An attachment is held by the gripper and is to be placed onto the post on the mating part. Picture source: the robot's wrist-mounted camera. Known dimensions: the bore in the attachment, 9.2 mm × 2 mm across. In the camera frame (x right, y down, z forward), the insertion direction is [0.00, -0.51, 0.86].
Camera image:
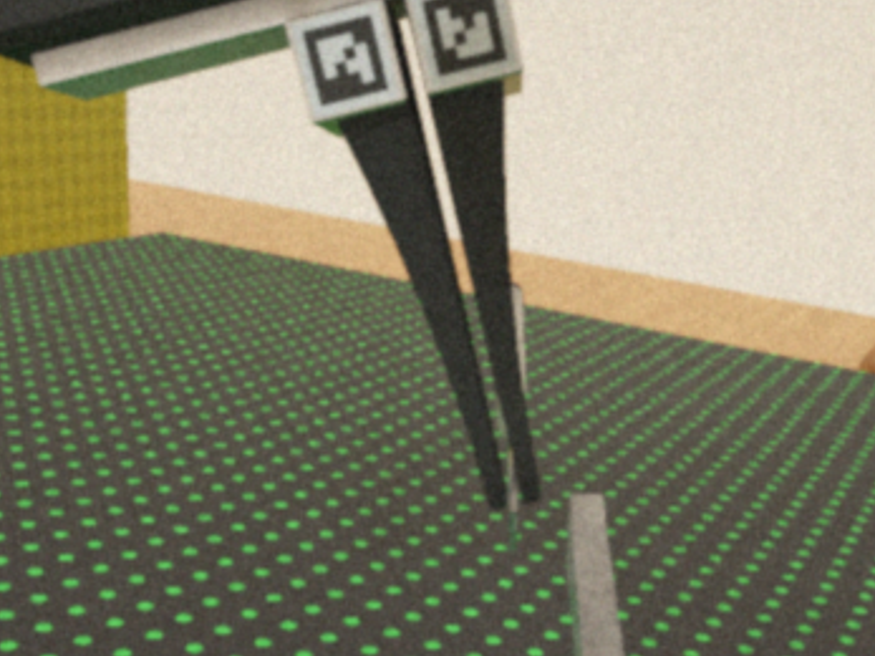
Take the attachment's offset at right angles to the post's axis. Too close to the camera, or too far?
Too close.

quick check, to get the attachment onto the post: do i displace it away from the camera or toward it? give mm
away from the camera, 12 mm

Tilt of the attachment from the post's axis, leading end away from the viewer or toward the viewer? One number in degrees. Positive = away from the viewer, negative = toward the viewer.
-2.0

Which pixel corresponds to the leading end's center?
(584, 528)

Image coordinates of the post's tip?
(512, 531)

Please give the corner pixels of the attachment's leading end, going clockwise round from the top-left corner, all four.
(568, 493), (602, 493), (599, 561), (566, 561)

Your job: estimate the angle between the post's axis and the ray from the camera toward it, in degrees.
26.6°

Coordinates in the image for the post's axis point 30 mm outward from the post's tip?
(513, 612)

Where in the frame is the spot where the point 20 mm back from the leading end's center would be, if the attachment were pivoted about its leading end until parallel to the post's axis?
(591, 587)

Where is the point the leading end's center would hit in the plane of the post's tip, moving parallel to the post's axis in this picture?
(577, 467)
